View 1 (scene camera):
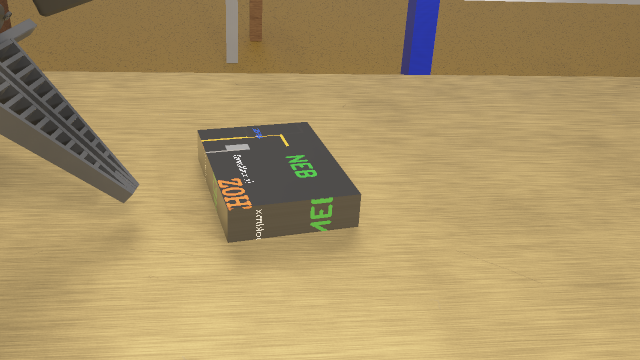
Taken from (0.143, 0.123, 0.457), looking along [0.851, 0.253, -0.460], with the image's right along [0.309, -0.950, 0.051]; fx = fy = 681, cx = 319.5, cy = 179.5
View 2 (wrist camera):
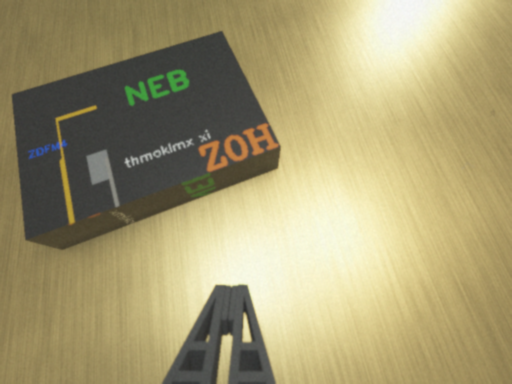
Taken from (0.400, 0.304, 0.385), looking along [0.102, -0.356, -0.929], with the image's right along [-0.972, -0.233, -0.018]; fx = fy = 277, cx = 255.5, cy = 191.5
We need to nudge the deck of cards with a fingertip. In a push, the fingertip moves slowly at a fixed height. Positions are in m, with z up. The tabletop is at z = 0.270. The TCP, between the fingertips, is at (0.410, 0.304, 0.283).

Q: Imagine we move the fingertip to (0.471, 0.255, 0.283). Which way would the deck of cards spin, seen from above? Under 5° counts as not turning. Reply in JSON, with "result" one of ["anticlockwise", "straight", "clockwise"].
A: {"result": "clockwise"}

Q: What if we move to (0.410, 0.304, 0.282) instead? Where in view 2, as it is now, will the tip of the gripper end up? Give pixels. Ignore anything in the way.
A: (232, 292)

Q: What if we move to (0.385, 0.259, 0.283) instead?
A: (324, 190)
